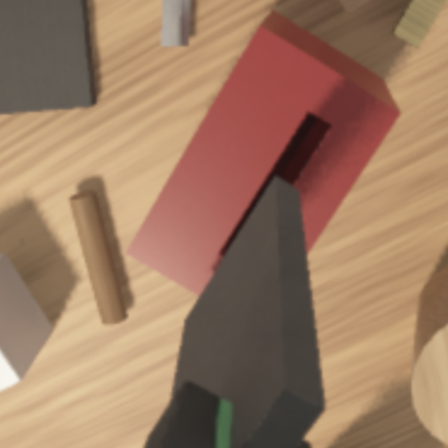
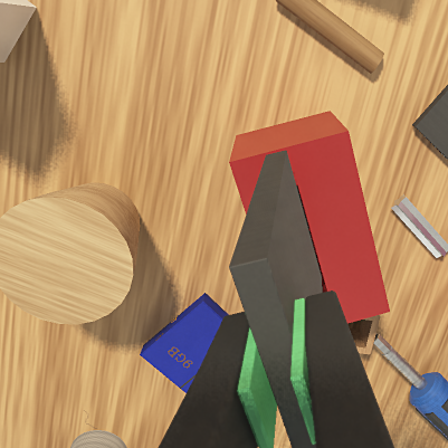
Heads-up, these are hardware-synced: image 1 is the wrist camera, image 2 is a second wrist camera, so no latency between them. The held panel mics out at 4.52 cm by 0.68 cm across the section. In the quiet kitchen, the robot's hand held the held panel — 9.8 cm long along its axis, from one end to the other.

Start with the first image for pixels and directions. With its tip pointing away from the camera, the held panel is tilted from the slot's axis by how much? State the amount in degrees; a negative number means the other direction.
-1
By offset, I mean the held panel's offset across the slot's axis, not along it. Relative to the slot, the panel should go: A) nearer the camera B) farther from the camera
A
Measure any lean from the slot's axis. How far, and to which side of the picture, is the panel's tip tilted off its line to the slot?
4° to the left
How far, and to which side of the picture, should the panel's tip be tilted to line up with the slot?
4° to the right
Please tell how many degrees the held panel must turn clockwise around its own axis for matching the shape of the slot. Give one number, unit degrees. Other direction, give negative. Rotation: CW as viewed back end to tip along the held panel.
0
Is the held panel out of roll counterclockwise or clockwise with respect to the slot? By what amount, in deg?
0°
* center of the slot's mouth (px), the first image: [273, 191]
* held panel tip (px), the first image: [240, 256]
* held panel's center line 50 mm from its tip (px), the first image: [233, 353]
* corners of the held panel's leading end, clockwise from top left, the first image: [275, 175], [299, 189], [207, 331], [184, 318]
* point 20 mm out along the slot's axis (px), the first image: [269, 214]
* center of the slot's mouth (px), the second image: [304, 247]
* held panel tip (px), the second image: [295, 218]
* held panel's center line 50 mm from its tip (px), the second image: [291, 275]
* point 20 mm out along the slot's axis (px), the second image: [308, 266]
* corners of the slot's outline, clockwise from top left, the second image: [278, 190], [297, 185], [329, 299], [311, 304]
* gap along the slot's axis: 13.5 mm
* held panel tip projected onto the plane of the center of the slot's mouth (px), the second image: [293, 208]
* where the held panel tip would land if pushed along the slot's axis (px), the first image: [244, 238]
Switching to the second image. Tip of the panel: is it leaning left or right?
Right.
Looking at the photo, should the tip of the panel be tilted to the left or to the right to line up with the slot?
To the left.
